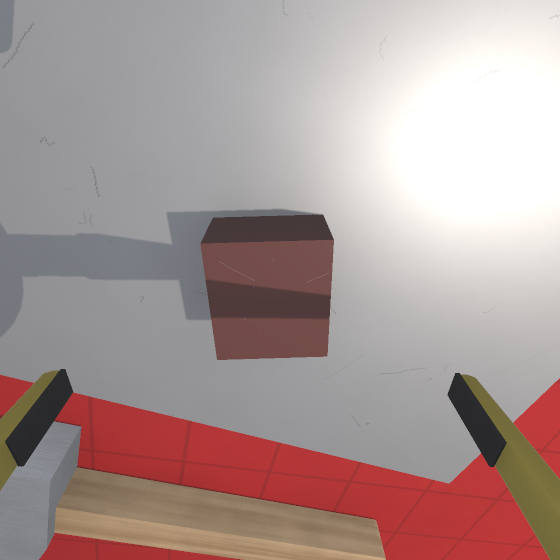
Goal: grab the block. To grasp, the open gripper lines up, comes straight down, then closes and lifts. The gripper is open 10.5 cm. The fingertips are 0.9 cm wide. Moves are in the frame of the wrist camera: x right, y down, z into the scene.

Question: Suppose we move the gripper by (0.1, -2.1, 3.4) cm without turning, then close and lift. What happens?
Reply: It's held firmly, and lifts cleanly.

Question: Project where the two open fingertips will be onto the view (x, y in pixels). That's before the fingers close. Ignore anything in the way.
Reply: (129, 296) and (407, 300)

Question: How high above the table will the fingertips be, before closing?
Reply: 2.2 cm
